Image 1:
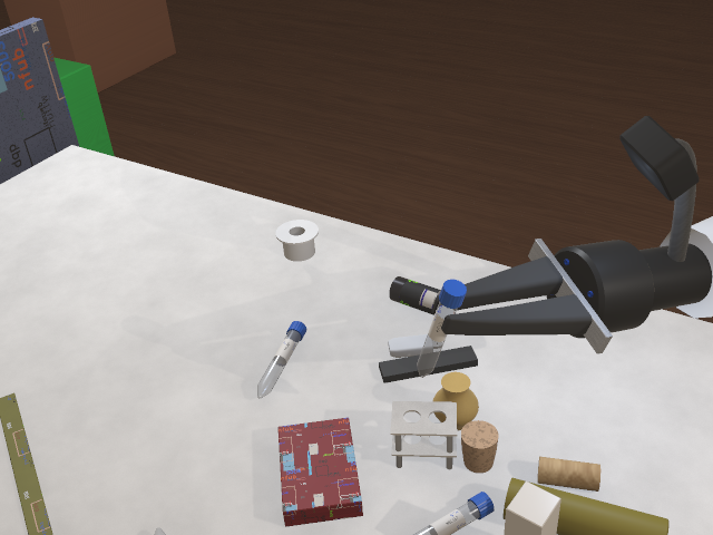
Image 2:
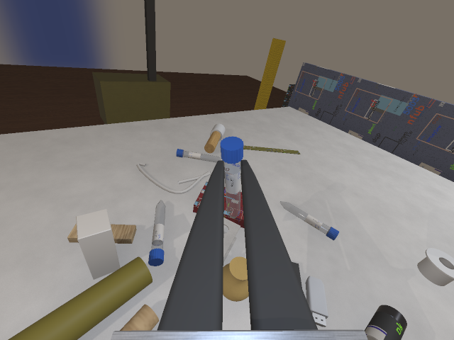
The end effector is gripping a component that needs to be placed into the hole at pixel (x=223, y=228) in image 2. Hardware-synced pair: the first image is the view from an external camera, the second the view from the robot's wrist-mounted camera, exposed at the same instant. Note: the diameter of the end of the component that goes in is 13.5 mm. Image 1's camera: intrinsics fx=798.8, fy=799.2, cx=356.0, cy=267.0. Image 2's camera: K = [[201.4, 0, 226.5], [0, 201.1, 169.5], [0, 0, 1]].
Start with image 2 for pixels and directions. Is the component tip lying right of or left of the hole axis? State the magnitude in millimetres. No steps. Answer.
8.0 mm right
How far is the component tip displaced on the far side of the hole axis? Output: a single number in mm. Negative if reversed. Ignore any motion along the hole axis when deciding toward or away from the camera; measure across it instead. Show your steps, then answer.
Image 2: bottom at [233, 217], hole at [223, 228]
Image 1: bottom at [421, 376], hole at [411, 416]
Let g be the gap along the axis, d the offset away from image 2's camera, and s the offset to the right in image 2
s ≈ 8.0 mm
In image 2 it looks 14.0 mm out along the axis: 0.63 g + 0.77 d - 0.02 s = 14.0
In image 1 it looks 8.4 mm across the axis (right is positive): -0.98 d - 0.17 s = 8.4
Solving: g = 34.6 mm, d = -10.0 mm
Final answer: -10.0
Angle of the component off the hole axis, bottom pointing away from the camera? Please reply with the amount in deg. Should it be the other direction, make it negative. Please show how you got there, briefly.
Bottom at [233, 217]
50 mm back along its center line: [232, 187]
If it were straight, that would be at [244, 181]
The difference has a component of 7.2 px closer to the camera
At about 0.68 px/mm, that's 7.2 / 0.68 = 10.6 mm
Its tail end leans asin(10.6 / 50) = 12° that way, so its bottom points farther from the camera
Final answer: 12
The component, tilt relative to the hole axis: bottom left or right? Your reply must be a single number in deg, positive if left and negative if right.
-10
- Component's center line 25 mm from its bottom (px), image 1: [429, 355]
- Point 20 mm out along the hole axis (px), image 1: [411, 398]
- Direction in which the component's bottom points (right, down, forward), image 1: [-0.18, 0.71, 0.68]
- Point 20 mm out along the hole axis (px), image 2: [226, 217]
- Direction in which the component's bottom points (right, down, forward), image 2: [0.04, 0.71, 0.71]
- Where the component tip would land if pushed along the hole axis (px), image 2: [227, 237]
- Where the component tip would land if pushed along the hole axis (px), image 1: [422, 407]
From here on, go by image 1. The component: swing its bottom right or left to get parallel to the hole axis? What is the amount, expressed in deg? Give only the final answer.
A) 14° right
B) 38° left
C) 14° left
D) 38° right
A
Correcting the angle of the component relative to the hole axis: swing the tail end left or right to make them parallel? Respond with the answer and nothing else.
Left
